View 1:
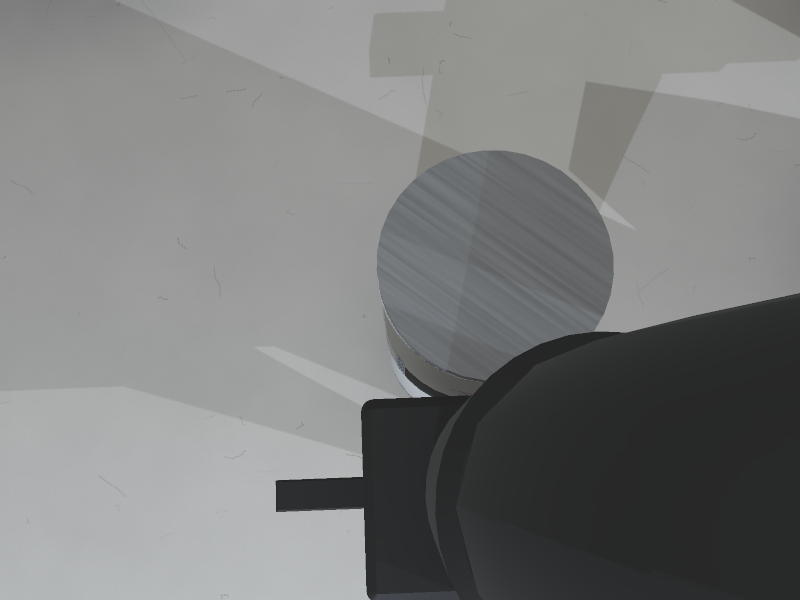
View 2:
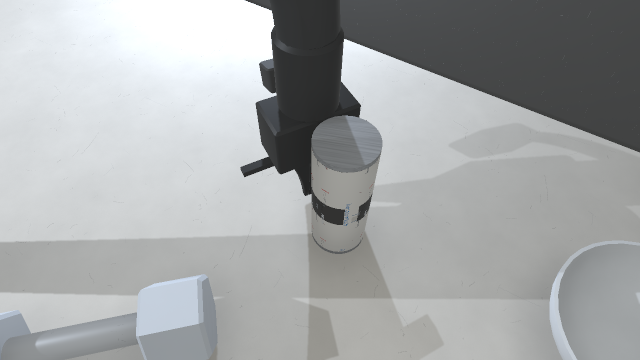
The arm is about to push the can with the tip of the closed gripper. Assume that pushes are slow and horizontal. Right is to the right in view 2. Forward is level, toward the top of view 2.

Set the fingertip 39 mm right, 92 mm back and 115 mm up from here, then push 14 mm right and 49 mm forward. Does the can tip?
Yes.
